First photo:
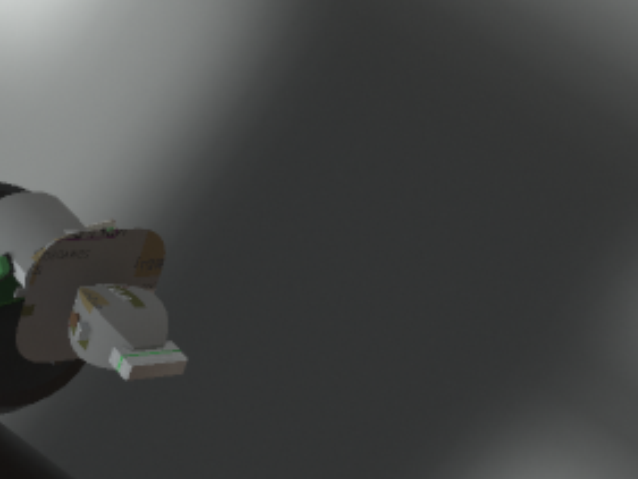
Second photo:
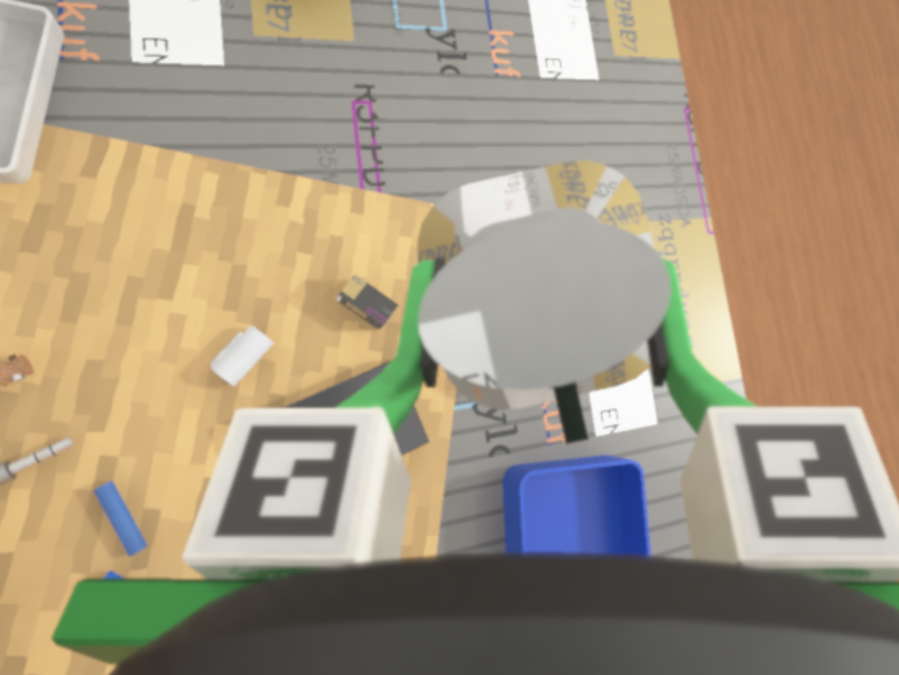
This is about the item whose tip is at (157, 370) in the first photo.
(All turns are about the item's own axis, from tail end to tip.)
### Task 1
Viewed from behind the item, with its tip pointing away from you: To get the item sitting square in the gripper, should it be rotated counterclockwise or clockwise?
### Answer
clockwise
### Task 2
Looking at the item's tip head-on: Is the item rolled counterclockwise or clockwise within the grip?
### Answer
clockwise
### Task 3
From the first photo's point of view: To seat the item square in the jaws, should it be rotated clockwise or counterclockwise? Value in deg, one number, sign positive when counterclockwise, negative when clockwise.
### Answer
+12
